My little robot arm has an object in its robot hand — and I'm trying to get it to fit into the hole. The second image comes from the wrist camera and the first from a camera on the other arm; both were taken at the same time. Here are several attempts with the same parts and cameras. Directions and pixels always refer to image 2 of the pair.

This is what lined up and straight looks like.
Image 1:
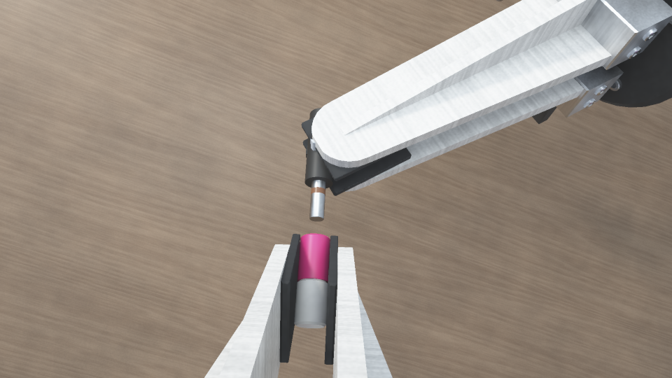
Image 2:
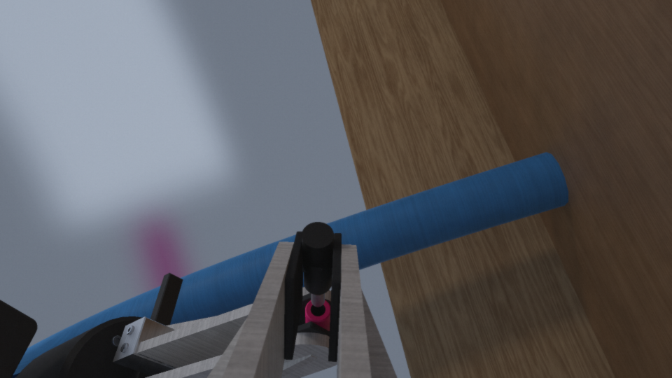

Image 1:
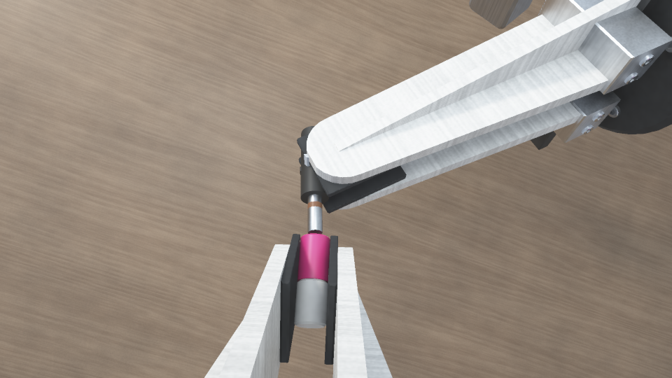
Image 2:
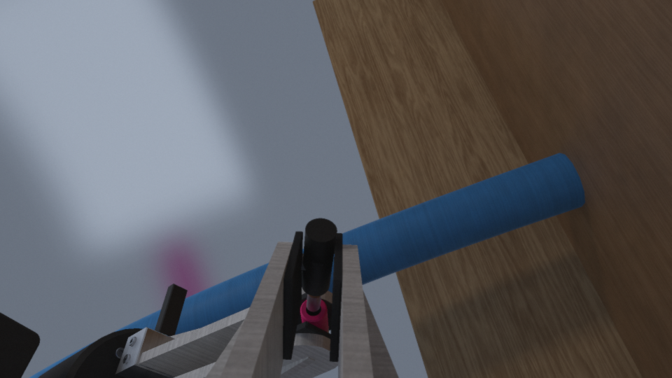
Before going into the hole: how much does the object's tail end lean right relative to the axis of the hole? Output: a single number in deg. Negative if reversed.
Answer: 7
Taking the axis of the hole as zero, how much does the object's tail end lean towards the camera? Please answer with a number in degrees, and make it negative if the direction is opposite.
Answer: -3
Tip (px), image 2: (313, 306)
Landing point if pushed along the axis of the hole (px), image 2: (313, 308)
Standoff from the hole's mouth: 1.5 mm

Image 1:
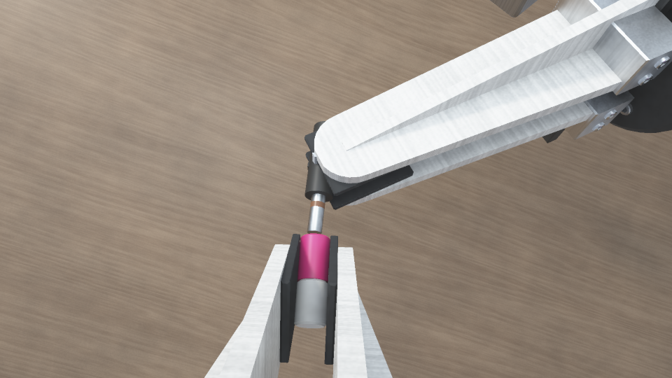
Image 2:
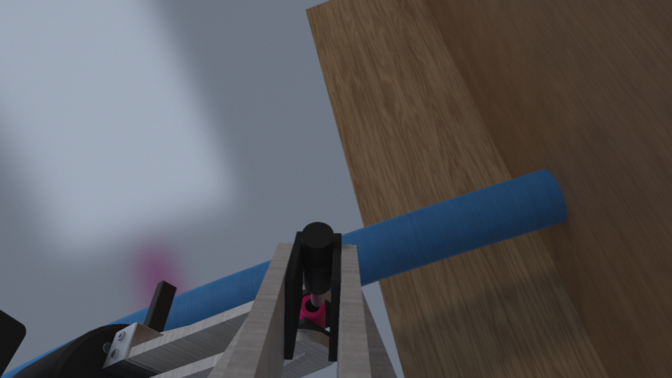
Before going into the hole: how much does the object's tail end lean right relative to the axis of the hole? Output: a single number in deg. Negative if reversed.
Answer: 0
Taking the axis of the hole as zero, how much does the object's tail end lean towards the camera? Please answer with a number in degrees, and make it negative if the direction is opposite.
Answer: 3
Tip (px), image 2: (318, 300)
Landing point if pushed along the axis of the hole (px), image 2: (318, 304)
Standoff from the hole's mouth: 2.1 mm

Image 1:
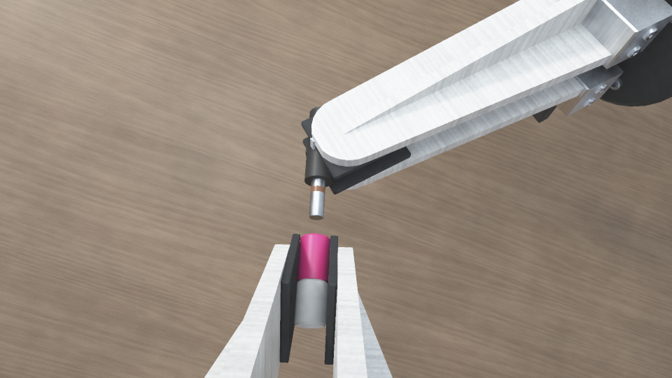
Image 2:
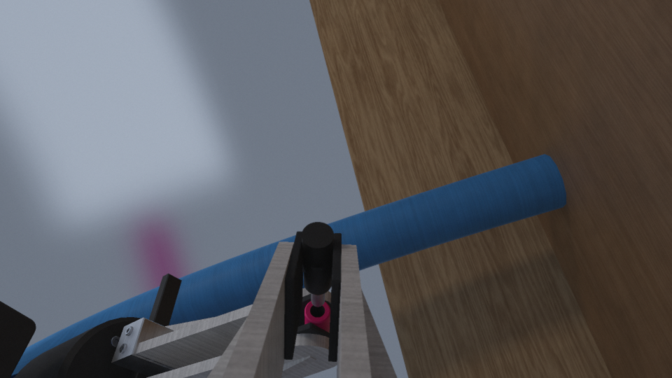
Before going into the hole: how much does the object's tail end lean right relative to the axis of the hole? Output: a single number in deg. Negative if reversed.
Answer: 0
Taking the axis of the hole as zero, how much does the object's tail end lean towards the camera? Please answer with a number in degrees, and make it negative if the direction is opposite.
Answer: 0
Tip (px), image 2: (318, 300)
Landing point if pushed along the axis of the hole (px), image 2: (317, 310)
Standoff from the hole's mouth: 6.2 mm
